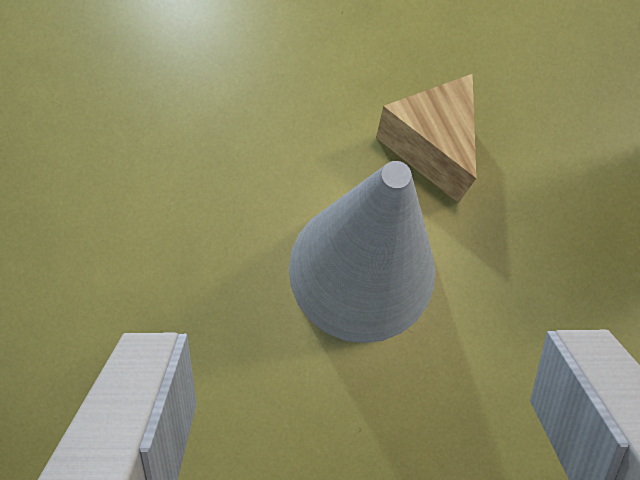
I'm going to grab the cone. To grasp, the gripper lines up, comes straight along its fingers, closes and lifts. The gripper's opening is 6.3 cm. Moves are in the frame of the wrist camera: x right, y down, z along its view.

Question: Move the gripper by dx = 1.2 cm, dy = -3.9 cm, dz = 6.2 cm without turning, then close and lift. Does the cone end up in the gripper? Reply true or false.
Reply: true
